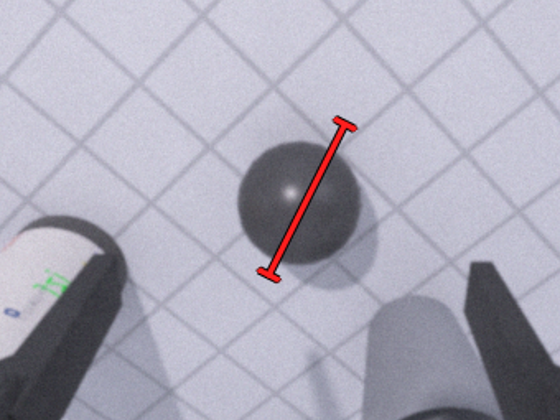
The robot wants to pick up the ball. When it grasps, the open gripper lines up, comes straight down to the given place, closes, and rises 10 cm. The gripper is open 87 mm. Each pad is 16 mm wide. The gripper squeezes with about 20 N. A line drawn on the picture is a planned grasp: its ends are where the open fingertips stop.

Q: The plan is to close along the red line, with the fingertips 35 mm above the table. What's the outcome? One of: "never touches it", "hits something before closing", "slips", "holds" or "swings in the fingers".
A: holds
